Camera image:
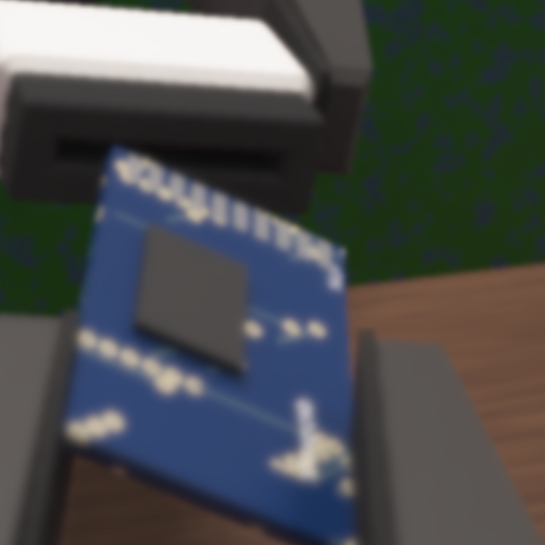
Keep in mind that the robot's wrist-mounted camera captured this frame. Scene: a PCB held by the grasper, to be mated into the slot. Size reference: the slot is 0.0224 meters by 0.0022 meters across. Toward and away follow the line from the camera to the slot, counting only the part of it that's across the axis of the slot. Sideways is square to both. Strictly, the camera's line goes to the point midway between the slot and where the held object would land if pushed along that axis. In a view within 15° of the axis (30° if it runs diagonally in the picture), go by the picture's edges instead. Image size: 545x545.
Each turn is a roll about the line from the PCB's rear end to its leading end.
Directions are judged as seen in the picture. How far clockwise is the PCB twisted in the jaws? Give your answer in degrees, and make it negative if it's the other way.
24
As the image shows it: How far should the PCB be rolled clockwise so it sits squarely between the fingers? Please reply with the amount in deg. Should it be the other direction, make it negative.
-24
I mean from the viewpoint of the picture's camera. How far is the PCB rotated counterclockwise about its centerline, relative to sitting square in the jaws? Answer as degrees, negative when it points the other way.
-24
